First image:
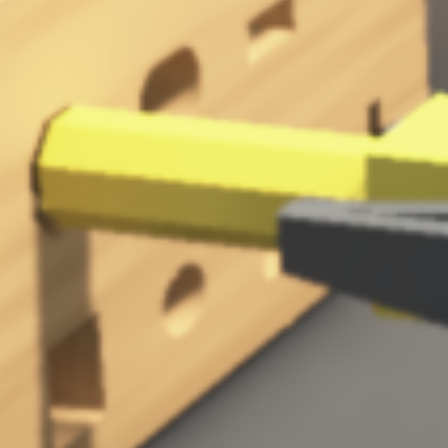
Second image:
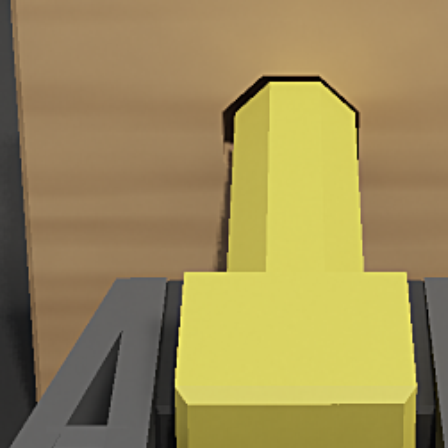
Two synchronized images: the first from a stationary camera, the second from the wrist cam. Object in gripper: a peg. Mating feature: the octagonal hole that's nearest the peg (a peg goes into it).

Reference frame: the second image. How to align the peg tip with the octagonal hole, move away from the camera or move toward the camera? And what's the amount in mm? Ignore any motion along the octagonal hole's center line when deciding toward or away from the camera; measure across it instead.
1 mm away
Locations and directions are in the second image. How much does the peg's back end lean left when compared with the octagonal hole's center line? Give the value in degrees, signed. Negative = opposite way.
-0.1
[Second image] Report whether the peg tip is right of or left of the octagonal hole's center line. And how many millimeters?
0 mm
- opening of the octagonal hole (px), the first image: (60, 173)
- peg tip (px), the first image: (63, 167)
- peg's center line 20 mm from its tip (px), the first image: (219, 184)
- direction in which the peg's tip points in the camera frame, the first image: [-0.88, -0.11, 0.46]
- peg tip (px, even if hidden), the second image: (295, 132)
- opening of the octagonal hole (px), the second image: (290, 136)
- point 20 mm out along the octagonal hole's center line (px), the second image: (290, 233)
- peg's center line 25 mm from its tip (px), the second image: (295, 255)
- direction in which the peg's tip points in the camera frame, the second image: [0.00, -0.45, 0.89]
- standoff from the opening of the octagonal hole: 0 mm
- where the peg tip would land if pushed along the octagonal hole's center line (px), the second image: (295, 132)
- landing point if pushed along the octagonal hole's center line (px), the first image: (62, 167)
